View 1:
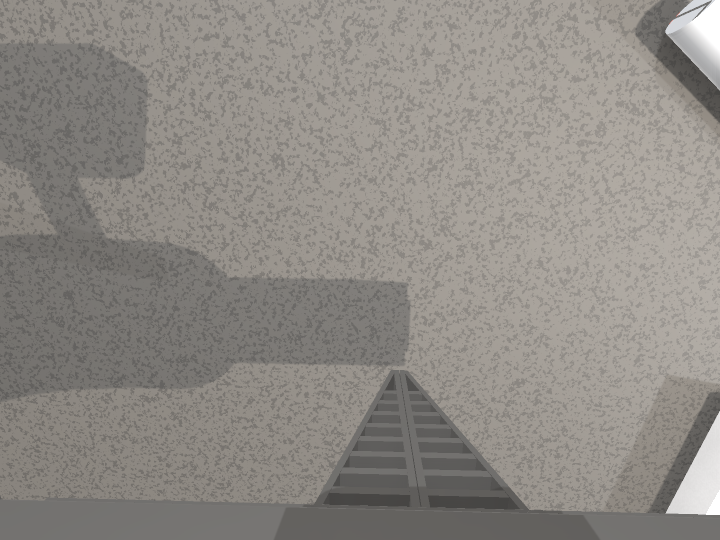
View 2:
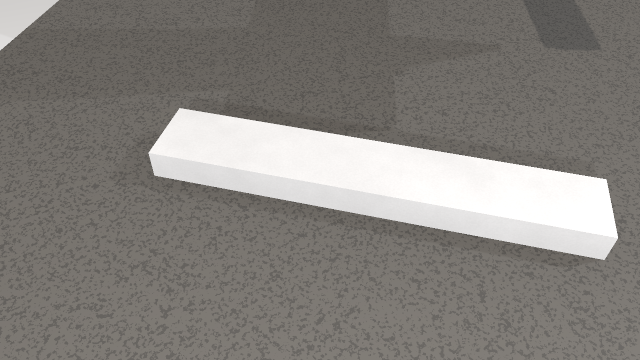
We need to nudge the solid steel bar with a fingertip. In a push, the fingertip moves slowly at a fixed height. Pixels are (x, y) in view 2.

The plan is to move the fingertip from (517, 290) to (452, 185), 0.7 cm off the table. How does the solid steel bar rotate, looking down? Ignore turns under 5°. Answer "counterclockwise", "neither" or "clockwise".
counterclockwise
